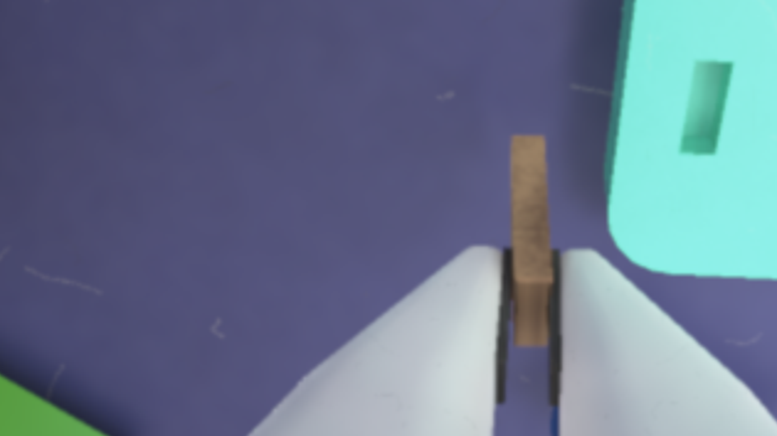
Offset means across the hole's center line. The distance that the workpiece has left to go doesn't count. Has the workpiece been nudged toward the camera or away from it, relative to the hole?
Away from it

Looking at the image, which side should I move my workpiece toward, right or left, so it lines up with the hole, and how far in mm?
Right, 27.7 mm

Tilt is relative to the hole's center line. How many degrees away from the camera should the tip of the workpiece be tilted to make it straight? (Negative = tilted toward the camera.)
12°

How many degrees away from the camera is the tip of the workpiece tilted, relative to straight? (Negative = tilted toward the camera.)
-12°

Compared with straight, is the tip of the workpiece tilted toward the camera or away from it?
The tip is tilted 12° toward the camera.
